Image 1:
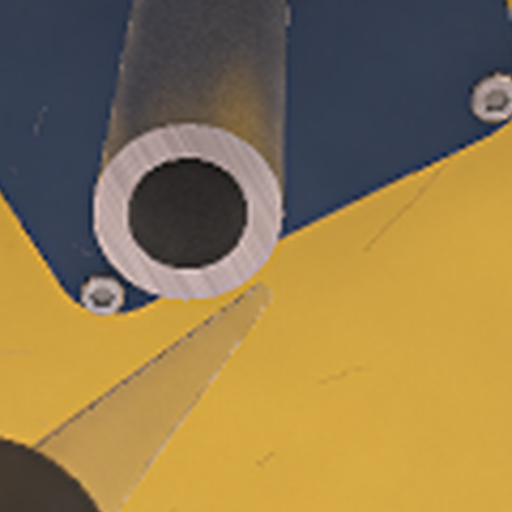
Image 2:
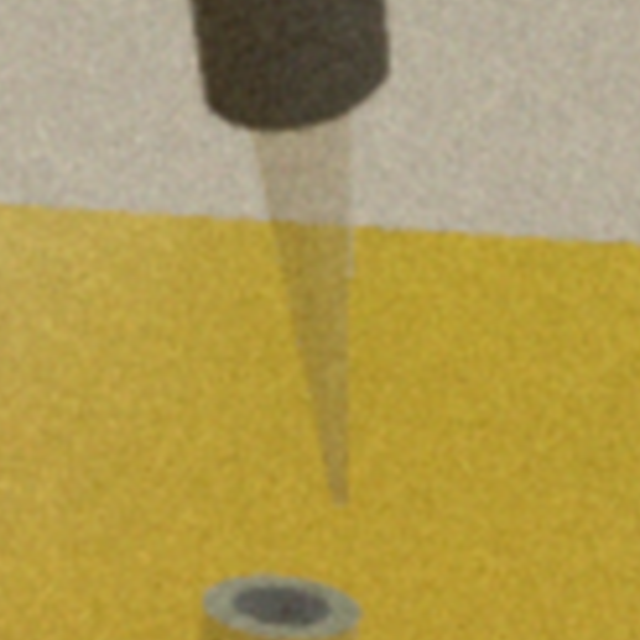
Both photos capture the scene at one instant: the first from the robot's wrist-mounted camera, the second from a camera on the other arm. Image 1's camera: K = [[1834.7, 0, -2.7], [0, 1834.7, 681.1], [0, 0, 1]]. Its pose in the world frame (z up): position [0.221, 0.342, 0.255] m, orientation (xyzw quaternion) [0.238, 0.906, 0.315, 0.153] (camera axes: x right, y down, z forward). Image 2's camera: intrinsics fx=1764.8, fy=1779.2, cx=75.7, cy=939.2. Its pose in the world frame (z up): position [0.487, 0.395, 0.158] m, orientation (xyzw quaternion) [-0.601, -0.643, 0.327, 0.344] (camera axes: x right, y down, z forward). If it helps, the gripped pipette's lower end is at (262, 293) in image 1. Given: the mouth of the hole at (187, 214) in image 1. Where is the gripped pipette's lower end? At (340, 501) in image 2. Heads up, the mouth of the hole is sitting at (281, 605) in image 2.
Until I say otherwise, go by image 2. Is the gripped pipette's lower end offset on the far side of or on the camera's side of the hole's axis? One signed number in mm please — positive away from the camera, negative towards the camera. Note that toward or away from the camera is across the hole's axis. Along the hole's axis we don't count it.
+7
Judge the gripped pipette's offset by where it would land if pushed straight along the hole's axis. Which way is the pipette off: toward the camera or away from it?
Away from the camera, 7 mm.
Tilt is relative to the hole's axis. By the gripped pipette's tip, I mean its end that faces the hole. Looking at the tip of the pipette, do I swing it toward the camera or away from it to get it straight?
Toward
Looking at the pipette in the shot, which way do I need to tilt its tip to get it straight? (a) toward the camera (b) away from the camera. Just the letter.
a
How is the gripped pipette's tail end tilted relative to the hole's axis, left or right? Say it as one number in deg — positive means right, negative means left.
-11
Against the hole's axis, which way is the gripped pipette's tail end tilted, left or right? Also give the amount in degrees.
left, 11°
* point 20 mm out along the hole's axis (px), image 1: (177, 304)
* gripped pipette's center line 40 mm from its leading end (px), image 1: (88, 466)
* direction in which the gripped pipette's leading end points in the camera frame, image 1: [0.49, -0.53, 0.69]
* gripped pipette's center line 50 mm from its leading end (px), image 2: (300, 119)
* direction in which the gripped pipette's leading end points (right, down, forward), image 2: [0.20, 0.63, 0.75]
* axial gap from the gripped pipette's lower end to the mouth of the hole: 12 mm
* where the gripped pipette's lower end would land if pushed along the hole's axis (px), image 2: (328, 591)
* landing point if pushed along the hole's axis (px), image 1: (264, 239)
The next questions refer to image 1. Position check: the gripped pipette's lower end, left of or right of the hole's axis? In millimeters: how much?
right, 9 mm
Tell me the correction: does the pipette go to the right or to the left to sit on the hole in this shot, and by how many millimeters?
To the left, 9 millimeters
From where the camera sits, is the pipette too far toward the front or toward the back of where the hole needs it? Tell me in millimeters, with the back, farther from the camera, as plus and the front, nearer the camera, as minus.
+3 mm
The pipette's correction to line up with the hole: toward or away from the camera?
Toward
